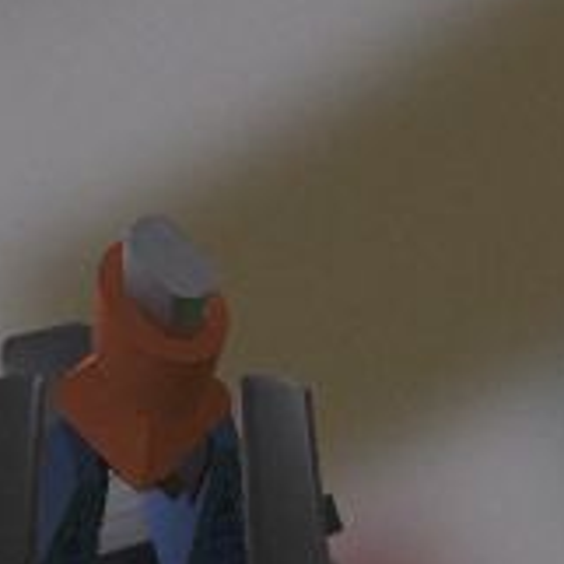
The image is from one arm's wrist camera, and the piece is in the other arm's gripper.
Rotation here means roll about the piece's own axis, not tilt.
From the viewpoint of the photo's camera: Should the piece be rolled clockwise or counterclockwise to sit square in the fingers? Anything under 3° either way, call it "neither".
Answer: Clockwise
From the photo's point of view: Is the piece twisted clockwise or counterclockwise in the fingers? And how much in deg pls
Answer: Counterclockwise, 27°
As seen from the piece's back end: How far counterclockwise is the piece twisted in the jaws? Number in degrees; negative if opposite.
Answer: -27
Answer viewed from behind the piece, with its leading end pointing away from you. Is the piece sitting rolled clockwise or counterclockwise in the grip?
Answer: Clockwise
